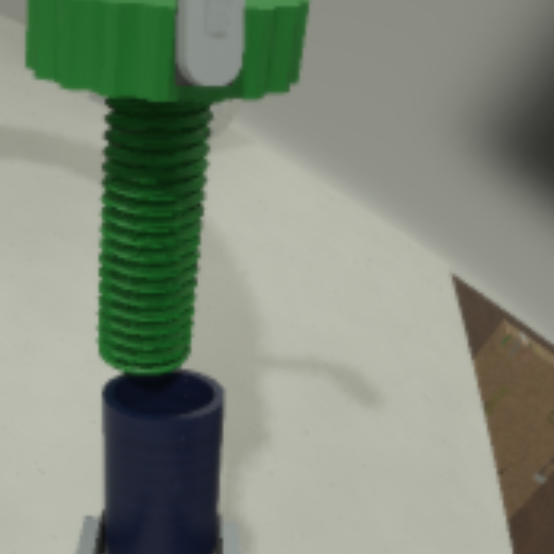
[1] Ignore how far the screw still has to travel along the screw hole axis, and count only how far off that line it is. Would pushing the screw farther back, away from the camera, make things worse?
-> Yes

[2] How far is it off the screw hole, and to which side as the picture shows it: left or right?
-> 4.2 mm to the left

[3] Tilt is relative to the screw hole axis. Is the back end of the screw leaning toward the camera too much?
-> Yes

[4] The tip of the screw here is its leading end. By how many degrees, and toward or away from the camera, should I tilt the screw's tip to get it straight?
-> 9 degrees, toward the camera.

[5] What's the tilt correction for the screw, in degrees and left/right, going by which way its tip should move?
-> 2° right

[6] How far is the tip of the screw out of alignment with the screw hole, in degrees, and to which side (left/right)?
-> 2 degrees, left
